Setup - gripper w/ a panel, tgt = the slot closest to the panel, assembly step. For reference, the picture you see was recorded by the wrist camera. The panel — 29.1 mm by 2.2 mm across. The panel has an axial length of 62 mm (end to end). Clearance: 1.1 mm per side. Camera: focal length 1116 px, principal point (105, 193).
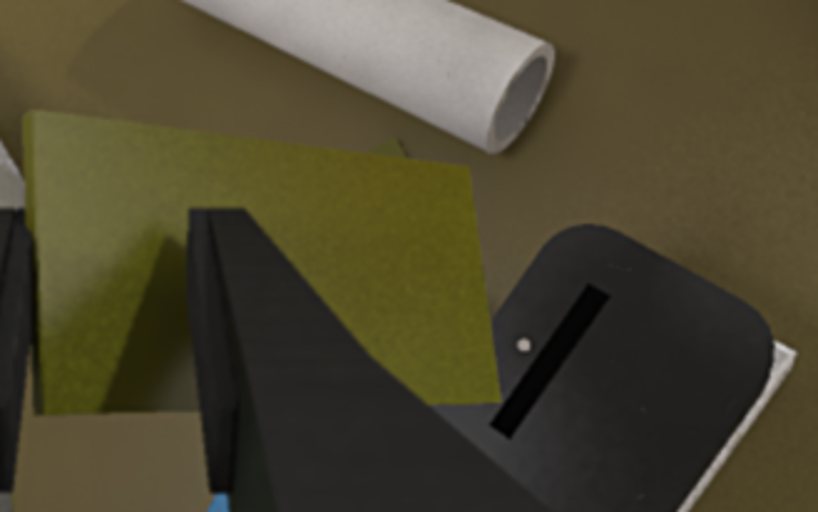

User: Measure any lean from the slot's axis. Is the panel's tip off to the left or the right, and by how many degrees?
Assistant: The right, 31°

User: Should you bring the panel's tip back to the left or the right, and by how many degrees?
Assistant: The left, 31°

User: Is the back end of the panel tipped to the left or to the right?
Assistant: left

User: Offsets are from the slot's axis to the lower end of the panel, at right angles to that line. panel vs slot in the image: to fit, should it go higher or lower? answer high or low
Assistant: low

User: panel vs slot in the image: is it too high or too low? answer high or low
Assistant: high

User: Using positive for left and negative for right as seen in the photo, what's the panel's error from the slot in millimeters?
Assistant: -1.9 mm

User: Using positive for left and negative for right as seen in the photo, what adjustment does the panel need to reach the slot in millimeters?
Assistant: +1.9 mm

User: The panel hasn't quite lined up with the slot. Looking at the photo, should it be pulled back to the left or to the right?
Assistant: It should be pulled back to the left.

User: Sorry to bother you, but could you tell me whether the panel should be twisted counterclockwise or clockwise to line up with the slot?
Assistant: Clockwise

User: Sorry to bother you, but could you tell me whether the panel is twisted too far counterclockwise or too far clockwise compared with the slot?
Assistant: Counterclockwise

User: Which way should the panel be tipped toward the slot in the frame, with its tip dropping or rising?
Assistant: dropping
